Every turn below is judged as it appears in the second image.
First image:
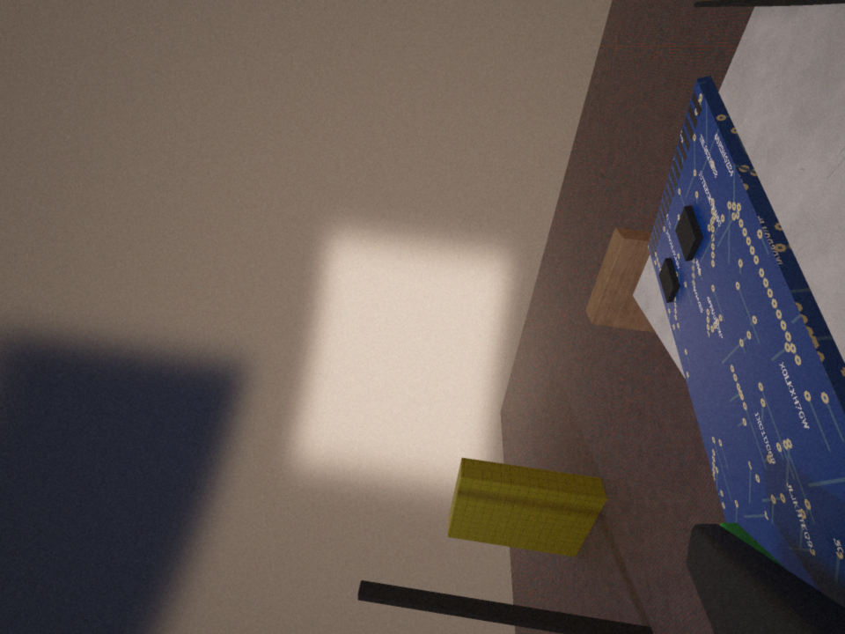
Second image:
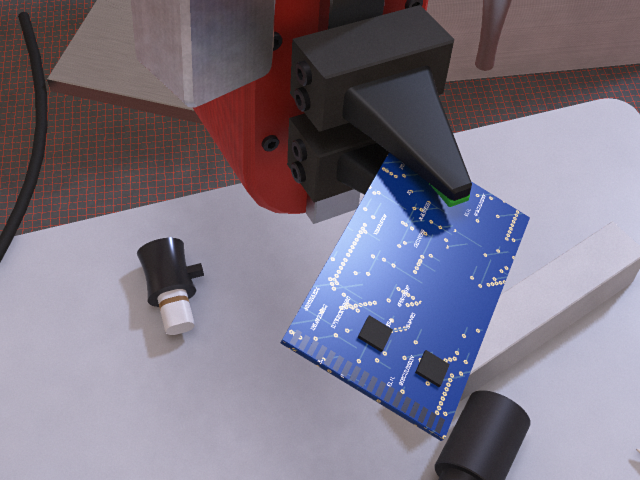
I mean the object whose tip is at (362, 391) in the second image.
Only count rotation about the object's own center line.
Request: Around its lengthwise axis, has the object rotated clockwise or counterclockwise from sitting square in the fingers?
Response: clockwise
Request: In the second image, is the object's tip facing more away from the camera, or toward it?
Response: toward
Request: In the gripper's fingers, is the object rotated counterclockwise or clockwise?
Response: clockwise
